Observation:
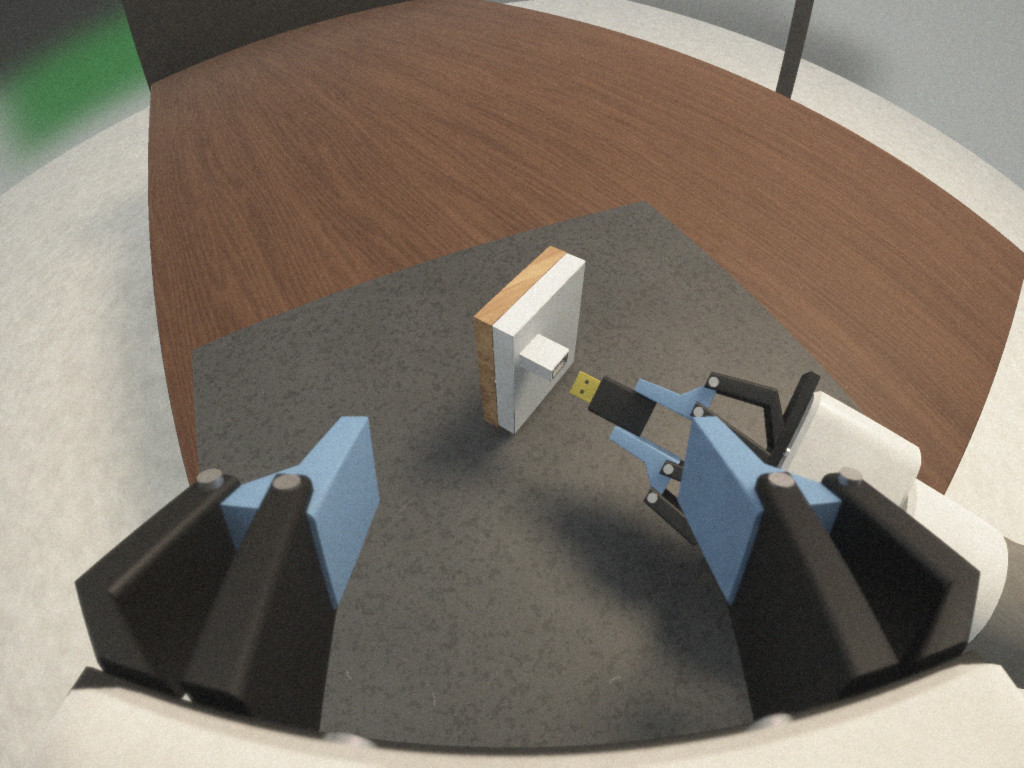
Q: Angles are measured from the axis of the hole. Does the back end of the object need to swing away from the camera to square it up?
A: No

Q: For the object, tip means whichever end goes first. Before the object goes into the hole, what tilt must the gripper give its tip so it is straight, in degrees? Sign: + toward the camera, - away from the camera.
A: -4°

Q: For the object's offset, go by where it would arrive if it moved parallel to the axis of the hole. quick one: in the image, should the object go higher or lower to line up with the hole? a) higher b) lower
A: a

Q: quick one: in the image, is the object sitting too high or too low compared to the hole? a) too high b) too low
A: b

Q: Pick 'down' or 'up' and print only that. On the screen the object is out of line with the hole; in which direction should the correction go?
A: up
